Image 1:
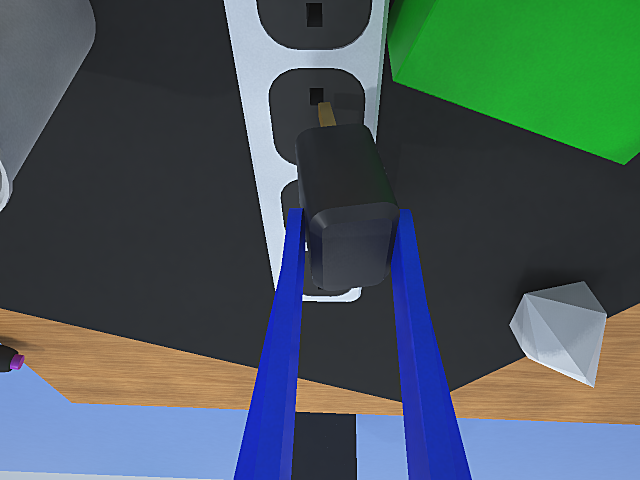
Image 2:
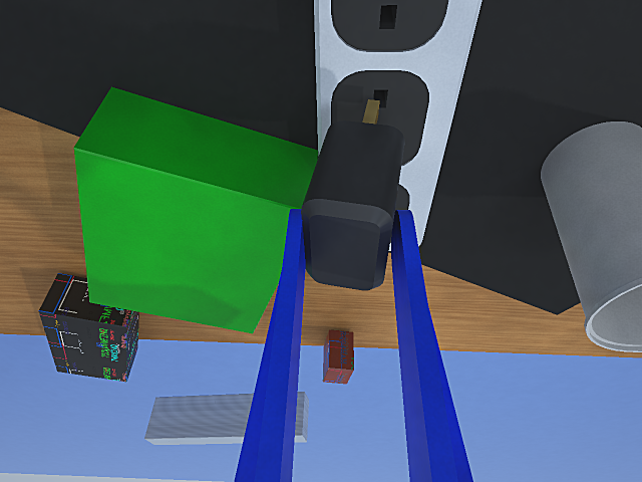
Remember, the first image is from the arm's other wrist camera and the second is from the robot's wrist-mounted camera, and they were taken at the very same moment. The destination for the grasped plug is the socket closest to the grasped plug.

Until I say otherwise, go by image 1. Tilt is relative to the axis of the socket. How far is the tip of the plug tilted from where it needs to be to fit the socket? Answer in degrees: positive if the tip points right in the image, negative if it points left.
-10°
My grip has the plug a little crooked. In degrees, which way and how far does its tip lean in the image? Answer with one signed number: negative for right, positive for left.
10°
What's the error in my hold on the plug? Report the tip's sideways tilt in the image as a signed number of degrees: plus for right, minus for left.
-10°
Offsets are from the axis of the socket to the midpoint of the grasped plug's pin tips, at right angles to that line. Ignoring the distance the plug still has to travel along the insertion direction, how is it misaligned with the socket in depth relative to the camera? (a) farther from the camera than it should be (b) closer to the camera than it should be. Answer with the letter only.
a
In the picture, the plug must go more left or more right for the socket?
More left
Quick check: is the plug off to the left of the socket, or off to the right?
It's off to the right.
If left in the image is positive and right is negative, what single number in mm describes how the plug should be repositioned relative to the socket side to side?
+2.9 mm
